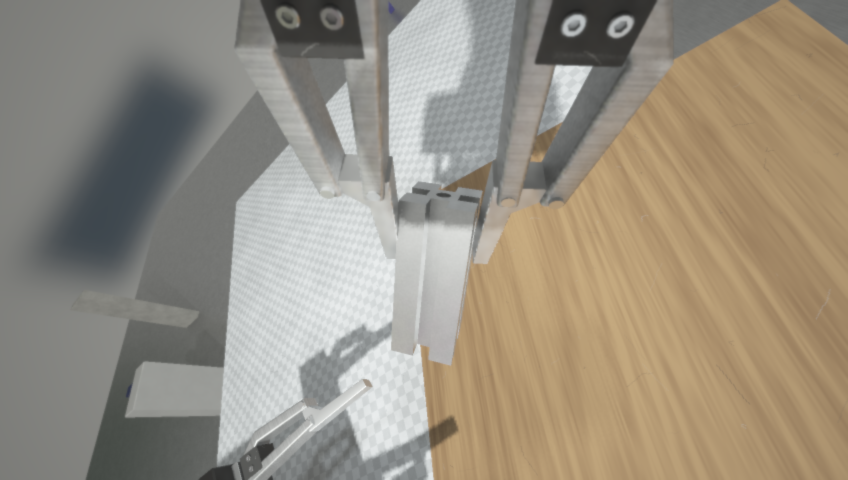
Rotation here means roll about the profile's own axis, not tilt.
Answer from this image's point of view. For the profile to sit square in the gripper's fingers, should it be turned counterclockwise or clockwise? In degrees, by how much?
counterclockwise, 11.5°

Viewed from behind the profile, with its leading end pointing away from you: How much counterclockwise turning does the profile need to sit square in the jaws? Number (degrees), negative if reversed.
11.5

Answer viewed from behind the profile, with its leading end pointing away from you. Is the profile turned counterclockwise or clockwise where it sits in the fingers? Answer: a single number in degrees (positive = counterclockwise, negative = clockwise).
-11.5

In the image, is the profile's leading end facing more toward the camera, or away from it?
away
